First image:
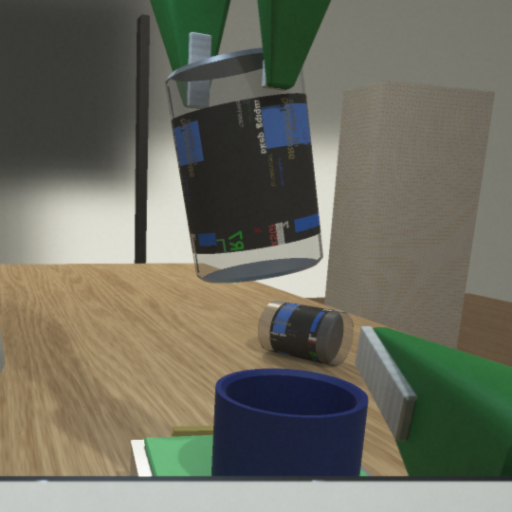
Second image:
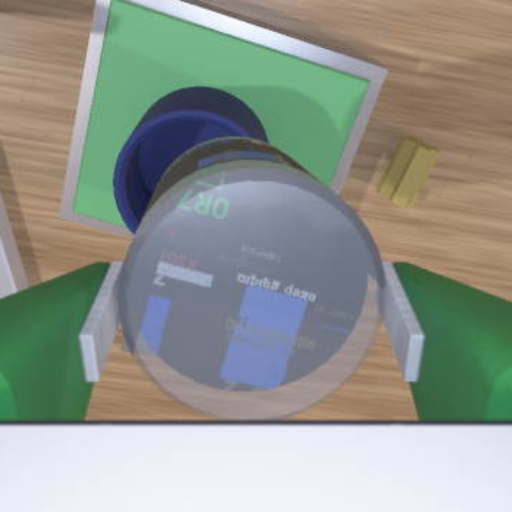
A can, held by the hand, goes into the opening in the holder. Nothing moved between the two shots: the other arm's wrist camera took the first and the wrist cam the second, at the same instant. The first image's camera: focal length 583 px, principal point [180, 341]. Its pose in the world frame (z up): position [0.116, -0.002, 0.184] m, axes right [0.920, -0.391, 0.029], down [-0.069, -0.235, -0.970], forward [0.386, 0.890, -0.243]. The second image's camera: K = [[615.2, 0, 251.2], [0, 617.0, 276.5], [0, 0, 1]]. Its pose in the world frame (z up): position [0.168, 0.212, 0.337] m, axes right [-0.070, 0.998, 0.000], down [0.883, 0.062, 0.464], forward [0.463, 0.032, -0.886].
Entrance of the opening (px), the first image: [290, 389]
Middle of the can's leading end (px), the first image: [259, 269]
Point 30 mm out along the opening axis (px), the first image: [295, 320]
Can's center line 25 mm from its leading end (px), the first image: [251, 210]
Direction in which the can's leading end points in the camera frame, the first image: [0.17, 0.95, 0.25]
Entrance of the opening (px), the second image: [193, 190]
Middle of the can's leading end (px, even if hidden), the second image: [234, 221]
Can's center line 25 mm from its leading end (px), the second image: [238, 239]
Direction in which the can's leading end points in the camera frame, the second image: [-0.08, -0.29, 0.95]
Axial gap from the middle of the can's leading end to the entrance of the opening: 49.0 mm
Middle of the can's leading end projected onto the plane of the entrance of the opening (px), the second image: [237, 173]
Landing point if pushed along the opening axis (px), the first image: [252, 380]
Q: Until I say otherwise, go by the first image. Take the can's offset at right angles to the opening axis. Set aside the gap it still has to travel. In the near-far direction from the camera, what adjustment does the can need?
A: Move it nearer the camera.
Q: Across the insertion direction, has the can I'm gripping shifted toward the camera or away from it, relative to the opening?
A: It has shifted away from the camera.
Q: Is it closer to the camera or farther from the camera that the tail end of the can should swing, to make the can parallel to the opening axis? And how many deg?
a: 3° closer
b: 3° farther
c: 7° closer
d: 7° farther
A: b
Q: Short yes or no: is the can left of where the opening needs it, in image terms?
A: Yes
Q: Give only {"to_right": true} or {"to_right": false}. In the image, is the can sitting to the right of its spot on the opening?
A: {"to_right": false}
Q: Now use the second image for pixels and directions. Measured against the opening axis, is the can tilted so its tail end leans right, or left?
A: Right
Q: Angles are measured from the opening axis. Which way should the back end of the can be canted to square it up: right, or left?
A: It should be canted left.
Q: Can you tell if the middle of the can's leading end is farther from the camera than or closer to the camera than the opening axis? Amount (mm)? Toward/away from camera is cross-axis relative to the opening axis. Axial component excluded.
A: 10.4 mm closer
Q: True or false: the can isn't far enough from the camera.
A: True
